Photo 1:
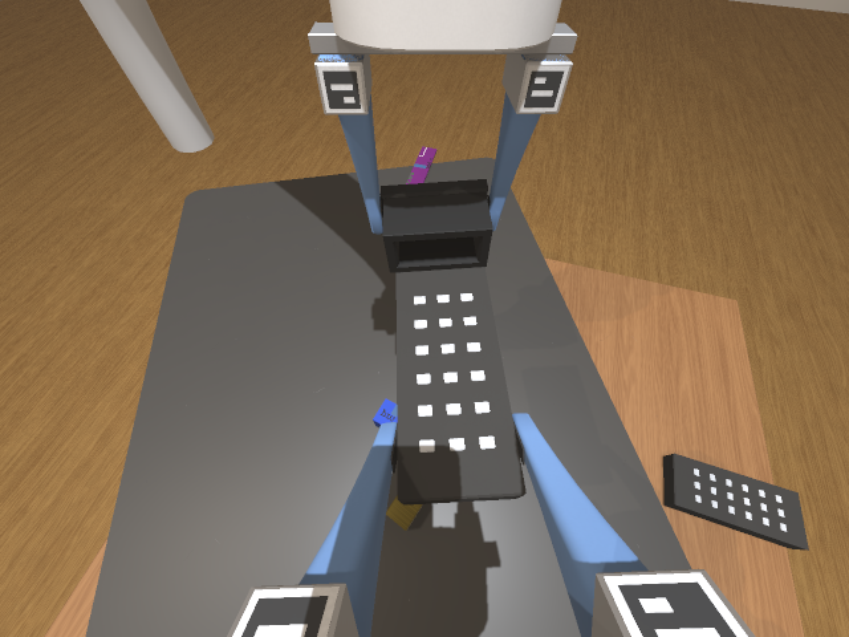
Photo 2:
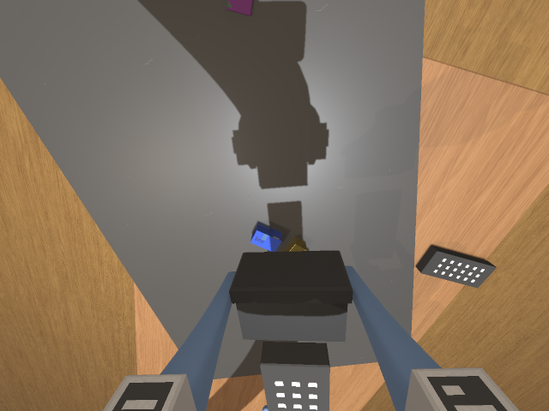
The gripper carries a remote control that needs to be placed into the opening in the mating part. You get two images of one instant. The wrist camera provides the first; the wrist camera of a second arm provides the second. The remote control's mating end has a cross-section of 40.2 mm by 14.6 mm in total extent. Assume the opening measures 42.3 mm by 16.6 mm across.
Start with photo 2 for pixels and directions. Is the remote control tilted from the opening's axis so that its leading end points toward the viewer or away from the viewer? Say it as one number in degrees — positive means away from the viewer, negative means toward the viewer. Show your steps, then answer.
Leading end at (294, 352)
50 mm back along its center line: (298, 400)
If it were straight, that would be at (297, 400)
The difference has a component of 0.1 px toward the viewer
At about 1.72 px/mm, that's 0.1 / 1.72 = 0.1 mm
Its rear end leans asin(0.1 / 50) = 0° that way
Final answer: 0
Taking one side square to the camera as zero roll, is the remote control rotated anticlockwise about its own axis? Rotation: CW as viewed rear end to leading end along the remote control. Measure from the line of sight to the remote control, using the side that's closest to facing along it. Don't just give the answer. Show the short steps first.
Across its leading end, its midline runs from (262, 352) to (327, 353)
Square to the camera, that would run from (262, 354) to (326, 351)
So it's rolled about 4° anticlockwise
Final answer: Yes
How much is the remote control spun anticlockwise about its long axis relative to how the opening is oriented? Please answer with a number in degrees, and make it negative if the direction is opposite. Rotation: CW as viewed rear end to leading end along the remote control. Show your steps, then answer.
Across its leading end, its midline runs from (262, 352) to (327, 353)
Matched to the opening, that would run from (262, 352) to (327, 353)
So it's rolled about 0°
Final answer: 0
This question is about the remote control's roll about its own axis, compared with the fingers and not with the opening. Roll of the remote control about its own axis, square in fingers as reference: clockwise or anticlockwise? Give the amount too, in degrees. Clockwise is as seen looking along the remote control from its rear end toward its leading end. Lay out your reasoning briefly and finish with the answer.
Across its leading end, its midline runs from (262, 352) to (327, 353)
Square in the fingers, that would run from (262, 350) to (327, 355)
So it's rolled about 3° clockwise
Final answer: Clockwise, 3°
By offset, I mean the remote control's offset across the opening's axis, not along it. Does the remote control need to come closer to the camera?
No.
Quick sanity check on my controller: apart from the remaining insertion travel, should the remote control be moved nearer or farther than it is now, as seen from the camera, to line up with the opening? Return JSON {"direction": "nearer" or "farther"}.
{"direction": "farther"}
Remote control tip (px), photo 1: (440, 278)
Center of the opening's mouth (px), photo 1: (437, 252)
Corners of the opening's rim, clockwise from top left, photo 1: (395, 243), (480, 238), (477, 261), (399, 265)
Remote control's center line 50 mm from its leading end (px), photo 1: (449, 377)
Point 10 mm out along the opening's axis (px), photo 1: (439, 267)
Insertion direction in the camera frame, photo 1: [-0.04, -0.85, 0.52]
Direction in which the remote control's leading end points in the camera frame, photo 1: [-0.05, -0.85, 0.52]
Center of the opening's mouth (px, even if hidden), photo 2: (293, 318)
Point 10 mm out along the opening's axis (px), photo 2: (293, 330)
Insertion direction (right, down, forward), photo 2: [-0.09, -0.91, -0.40]
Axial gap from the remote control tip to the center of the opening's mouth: 22.1 mm
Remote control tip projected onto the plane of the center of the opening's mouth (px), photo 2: (292, 327)
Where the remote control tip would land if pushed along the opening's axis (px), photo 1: (437, 244)
